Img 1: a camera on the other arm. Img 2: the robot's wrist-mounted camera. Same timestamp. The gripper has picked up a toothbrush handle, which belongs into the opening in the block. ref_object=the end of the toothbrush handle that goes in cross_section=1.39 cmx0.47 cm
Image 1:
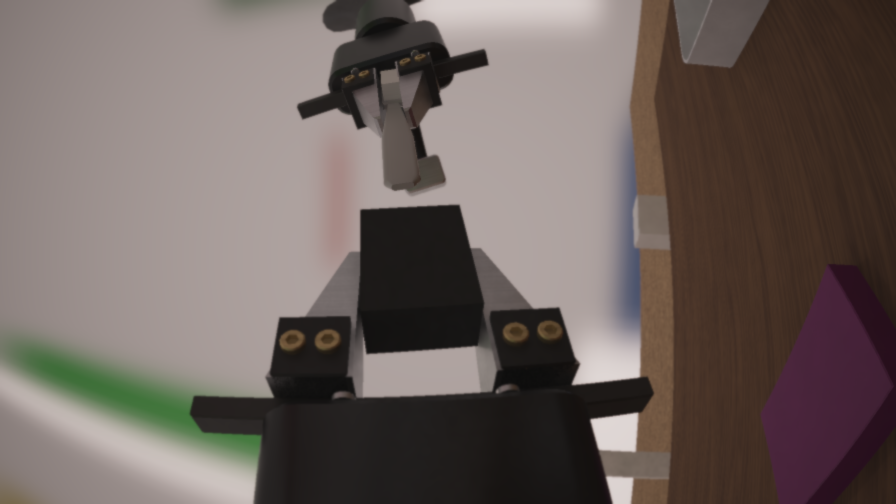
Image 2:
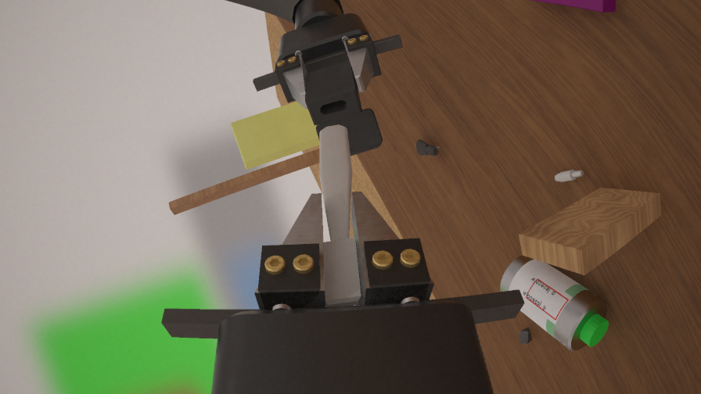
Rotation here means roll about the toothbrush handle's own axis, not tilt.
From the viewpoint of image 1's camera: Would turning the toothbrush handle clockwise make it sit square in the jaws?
No
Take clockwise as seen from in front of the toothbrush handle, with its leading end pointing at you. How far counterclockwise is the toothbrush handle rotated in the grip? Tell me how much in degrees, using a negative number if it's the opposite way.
-9
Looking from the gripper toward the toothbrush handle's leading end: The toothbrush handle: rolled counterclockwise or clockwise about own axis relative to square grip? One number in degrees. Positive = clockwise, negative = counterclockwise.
-9
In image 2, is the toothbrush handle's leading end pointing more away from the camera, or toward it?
Away
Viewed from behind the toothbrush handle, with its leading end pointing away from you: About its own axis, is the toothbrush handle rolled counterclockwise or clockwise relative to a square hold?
Counterclockwise
